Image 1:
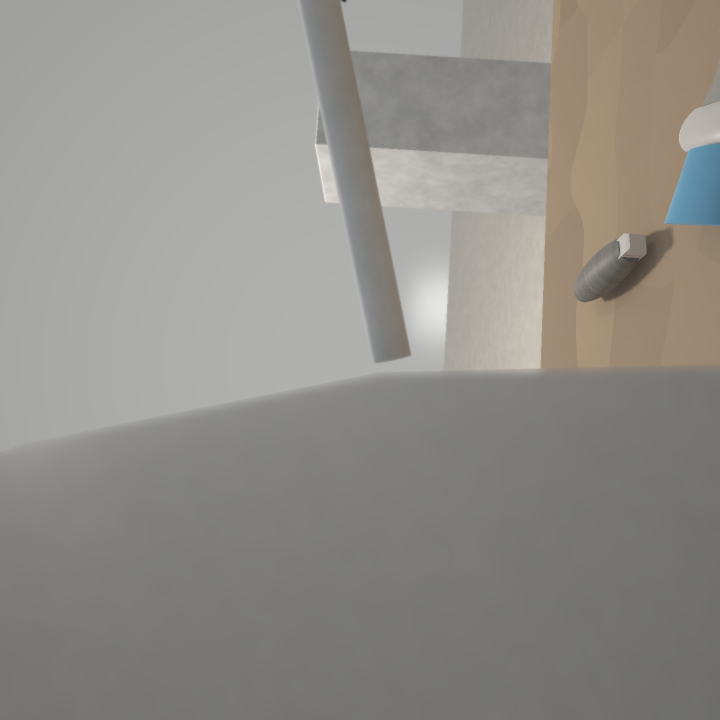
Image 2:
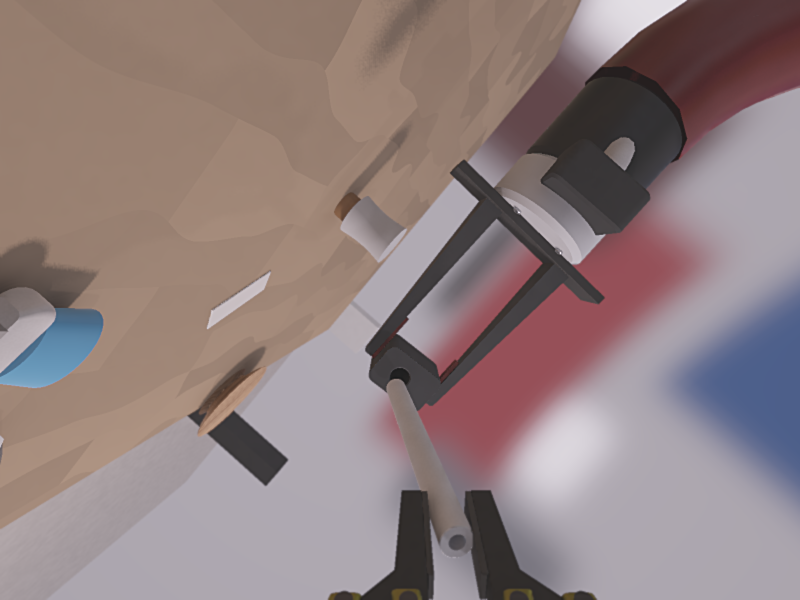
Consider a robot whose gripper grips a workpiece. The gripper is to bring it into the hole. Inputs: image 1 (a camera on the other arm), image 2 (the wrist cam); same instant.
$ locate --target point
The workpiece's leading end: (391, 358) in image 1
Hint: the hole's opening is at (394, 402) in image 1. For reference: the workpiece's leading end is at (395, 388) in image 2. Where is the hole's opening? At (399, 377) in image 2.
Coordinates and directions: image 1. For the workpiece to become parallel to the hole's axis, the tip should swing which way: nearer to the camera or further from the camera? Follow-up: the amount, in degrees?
Nearer, 8 degrees
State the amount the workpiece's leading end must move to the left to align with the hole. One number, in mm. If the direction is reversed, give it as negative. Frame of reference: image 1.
1
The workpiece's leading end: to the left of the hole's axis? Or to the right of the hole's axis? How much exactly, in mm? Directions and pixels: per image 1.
Right, 1 mm
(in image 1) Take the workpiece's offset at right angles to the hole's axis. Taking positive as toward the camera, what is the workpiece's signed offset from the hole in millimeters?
-2 mm
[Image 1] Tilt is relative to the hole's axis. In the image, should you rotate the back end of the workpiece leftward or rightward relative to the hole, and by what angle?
Rightward, 5°
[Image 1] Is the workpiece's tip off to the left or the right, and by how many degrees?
The right, 5°
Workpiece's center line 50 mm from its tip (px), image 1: (353, 169)
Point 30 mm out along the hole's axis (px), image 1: (380, 288)
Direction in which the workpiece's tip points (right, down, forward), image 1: [0.20, 0.98, 0.07]
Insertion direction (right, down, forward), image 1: [0.12, 0.99, -0.07]
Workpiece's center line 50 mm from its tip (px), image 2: (413, 431)
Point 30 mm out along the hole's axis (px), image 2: (399, 401)
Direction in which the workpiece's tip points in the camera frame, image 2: [-0.16, -0.19, 0.97]
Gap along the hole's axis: 11 mm
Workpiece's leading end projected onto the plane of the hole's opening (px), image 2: (396, 379)
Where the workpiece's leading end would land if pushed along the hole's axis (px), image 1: (397, 402)
